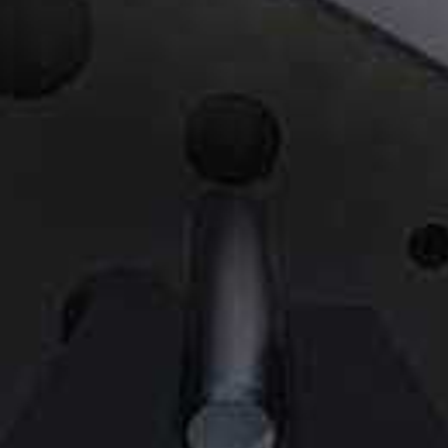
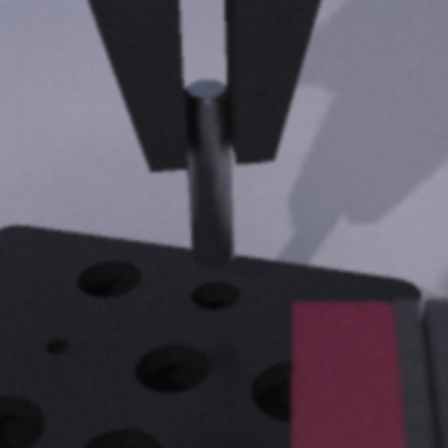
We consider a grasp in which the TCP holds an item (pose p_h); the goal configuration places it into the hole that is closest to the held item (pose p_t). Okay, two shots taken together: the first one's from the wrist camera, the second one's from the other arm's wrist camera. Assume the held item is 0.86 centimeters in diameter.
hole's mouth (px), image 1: (232, 139)
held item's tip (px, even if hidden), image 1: (228, 221)
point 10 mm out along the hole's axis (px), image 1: (233, 165)
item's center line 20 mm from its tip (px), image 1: (230, 316)
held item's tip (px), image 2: (213, 258)
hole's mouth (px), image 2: (215, 295)
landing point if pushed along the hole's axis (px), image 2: (217, 309)
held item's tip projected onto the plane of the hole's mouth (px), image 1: (227, 184)
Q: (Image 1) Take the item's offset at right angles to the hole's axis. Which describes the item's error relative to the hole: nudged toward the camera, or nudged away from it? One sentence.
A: It's nudged away from the camera.
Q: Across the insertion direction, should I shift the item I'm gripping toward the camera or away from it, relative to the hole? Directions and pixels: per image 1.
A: I should shift it toward the camera.
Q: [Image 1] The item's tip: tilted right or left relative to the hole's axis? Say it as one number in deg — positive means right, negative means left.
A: 0
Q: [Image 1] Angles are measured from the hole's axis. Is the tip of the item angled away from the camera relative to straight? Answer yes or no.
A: no
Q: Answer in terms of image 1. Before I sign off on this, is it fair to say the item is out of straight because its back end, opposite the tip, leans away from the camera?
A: Yes
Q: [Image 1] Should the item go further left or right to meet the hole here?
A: right
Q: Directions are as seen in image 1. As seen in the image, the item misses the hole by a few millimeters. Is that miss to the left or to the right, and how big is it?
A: To the left, 1 mm
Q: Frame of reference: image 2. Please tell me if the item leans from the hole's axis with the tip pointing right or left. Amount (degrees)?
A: 1° left
